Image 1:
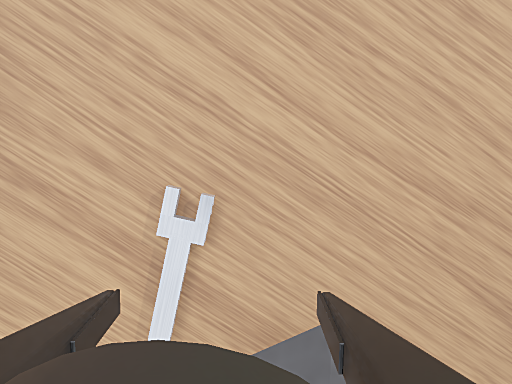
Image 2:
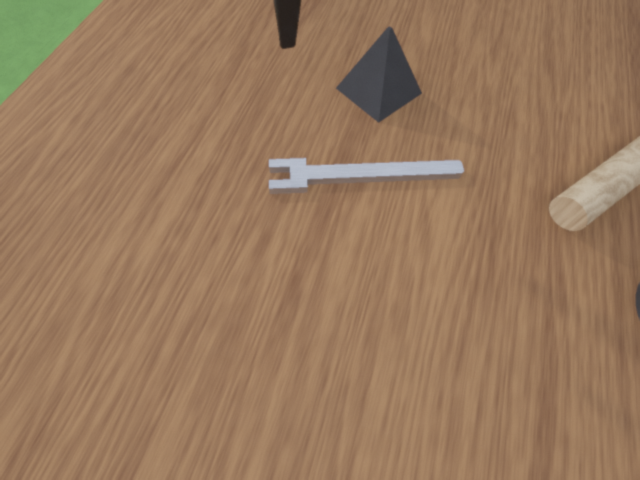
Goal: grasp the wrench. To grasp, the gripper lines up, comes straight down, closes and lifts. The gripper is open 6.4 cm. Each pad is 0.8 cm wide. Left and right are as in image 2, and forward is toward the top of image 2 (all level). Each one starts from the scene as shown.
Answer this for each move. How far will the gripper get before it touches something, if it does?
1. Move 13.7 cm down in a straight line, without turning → About 11.6 cm
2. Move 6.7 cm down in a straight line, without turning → All the way
